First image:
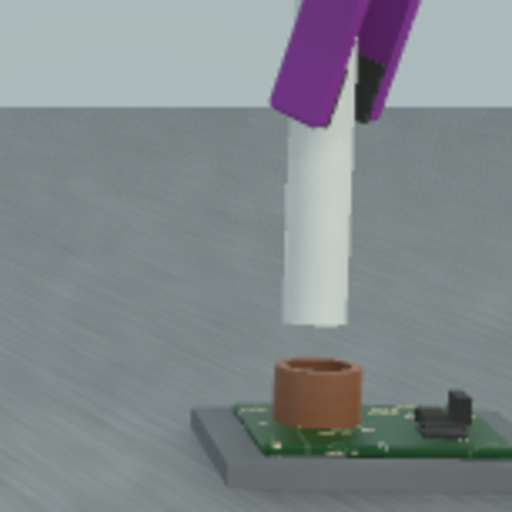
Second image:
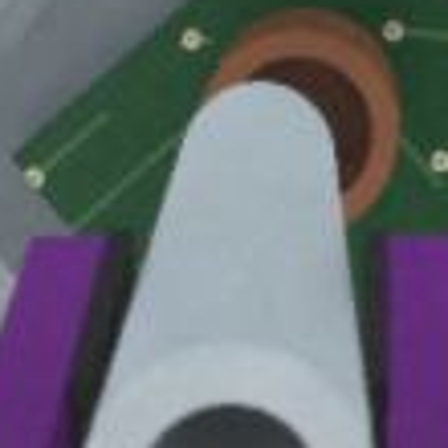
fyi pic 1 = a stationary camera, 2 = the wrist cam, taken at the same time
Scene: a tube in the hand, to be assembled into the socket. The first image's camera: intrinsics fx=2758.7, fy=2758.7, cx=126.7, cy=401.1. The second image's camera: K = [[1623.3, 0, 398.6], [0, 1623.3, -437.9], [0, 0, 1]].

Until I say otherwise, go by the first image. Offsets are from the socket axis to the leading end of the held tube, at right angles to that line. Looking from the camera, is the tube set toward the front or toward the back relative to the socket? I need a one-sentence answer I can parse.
It is set toward the front.

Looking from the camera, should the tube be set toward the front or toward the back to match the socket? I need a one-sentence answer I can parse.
It should be set toward the back.

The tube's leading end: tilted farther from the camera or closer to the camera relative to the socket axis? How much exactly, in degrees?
closer, 5°

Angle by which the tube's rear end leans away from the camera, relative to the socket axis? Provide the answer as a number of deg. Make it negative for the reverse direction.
+5
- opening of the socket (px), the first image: (318, 365)
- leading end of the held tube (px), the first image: (314, 322)
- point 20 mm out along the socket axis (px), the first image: (323, 276)
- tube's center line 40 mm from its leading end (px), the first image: (320, 141)
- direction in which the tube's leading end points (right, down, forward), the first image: [-0.03, 0.99, 0.11]
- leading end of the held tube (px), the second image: (257, 161)
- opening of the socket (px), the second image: (297, 133)
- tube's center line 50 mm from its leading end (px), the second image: (242, 334)
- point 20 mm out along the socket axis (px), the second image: (283, 192)
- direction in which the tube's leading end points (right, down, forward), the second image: [-0.07, 0.15, 0.99]
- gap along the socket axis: 10 mm
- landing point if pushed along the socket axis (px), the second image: (266, 134)
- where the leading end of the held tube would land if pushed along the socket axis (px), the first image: (311, 366)

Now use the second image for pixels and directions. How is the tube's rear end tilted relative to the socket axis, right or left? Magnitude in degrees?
right, 4°

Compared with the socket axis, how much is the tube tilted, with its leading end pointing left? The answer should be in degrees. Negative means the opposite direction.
+4
